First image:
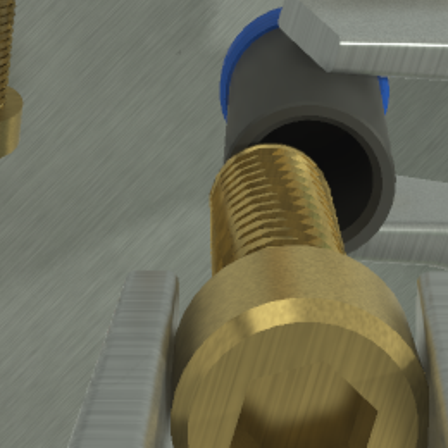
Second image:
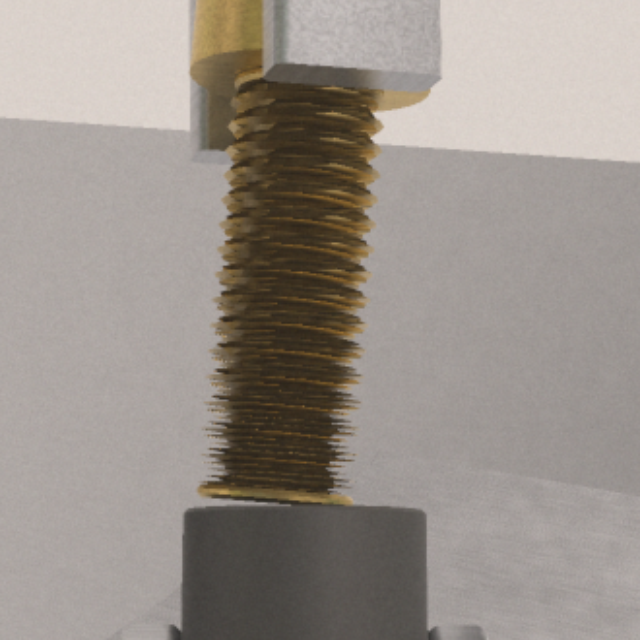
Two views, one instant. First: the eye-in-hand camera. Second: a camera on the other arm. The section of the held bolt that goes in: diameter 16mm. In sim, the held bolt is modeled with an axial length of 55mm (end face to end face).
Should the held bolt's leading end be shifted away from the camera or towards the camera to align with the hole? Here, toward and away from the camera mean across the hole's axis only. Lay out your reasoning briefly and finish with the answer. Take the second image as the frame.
The second image: leading end at (274, 503), hole at (304, 509)
The first image: leading end at (269, 198), hole at (308, 184)
Let g be the gap along the axis, d the offset away from the second image's camera, and s the offset to the right in the second image
s ≈ -2.9 mm
In the second image it looks 0.6 mm out along the axis: 1.0 g - 0.04 d = 0.6
In the first image it looks -5.3 mm across the axis (right is positive): -0.95 d + 0.32 s = -5.3
Solving: g = 0.8 mm, d = 4.6 mm
Final answer: towards

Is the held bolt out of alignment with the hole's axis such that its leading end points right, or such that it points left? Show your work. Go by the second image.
Leading end at (274, 503)
30 mm back along its center line: (299, 201)
If it were straight, that would be at (276, 203)
The difference has a component of 23.2 px right
At about 9.85 px/mm, that's 23.2 / 9.85 = 2.4 mm
Its rear end leans asin(2.4 / 30) = 5° that way, so its leading end points left
Final answer: left

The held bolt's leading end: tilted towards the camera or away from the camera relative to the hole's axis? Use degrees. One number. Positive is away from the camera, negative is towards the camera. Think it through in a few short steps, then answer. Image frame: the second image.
Leading end at (274, 503)
30 mm back along its center line: (299, 201)
If it were straight, that would be at (276, 203)
The difference has a component of 2.8 px towards the camera
At about 2.21 px/mm, that's 2.8 / 2.21 = 1.3 mm
Its rear end leans asin(1.3 / 30) = 2° that way, so its leading end points away from the camera
Final answer: 2
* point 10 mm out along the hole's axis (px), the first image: (310, 219)
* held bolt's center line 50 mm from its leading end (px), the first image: (298, 399)
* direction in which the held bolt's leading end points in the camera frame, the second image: [-0.08, 0.98, -0.20]
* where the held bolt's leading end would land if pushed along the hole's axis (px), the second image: (274, 511)
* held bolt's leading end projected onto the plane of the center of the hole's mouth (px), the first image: (269, 195)

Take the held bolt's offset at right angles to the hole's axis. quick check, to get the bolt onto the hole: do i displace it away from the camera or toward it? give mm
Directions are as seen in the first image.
toward the camera, 1.4 mm

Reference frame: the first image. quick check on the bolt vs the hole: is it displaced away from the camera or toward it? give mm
away from the camera, 1.4 mm
